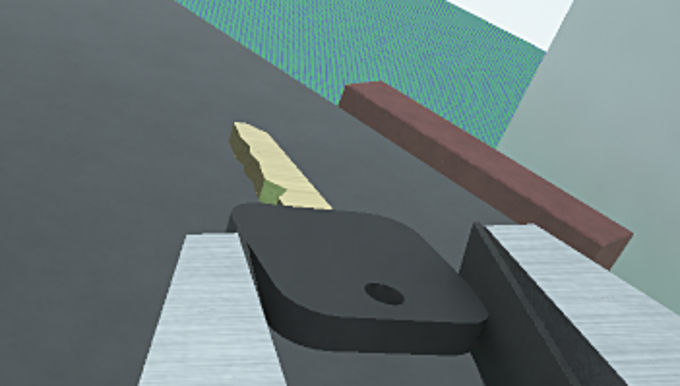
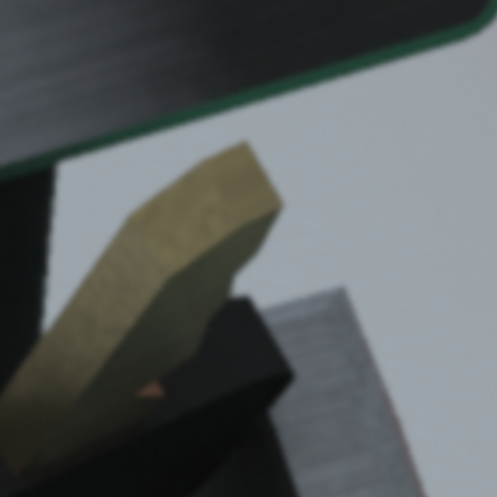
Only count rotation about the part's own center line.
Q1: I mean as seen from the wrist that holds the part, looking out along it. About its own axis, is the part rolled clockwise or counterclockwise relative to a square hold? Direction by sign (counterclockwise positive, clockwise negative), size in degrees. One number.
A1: -12
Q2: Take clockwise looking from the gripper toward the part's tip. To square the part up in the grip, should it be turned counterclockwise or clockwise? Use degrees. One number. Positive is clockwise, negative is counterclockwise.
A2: -12
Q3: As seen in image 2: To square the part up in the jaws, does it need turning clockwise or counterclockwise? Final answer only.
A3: Clockwise
